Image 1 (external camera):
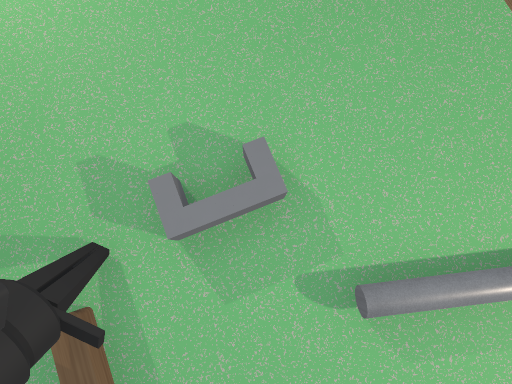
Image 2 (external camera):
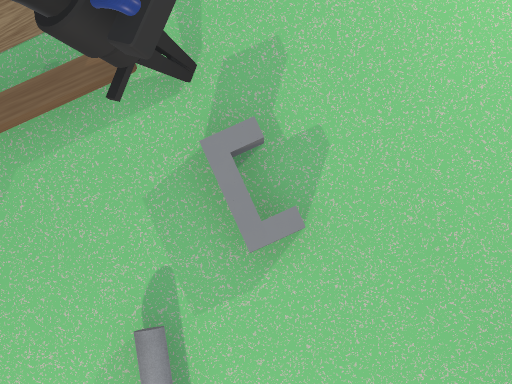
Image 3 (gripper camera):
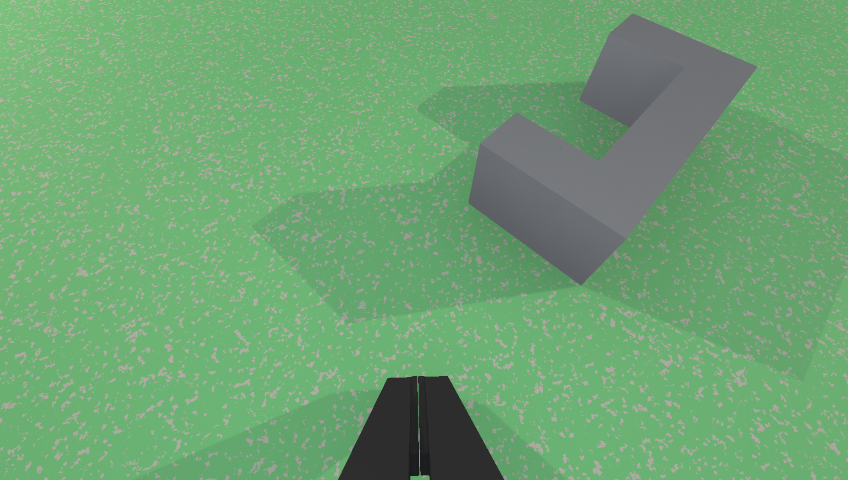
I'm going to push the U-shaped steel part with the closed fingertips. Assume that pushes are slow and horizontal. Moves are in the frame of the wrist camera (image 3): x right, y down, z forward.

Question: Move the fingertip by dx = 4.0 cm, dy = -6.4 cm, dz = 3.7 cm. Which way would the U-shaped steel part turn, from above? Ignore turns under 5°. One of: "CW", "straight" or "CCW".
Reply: CW

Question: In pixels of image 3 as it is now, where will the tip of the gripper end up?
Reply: (519, 187)

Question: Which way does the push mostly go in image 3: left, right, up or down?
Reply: up

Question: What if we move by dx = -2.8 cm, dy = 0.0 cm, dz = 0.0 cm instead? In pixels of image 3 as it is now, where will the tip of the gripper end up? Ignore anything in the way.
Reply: (323, 384)

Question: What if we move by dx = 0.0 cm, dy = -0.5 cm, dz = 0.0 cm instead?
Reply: (417, 367)

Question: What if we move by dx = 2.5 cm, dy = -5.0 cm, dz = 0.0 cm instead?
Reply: (501, 219)
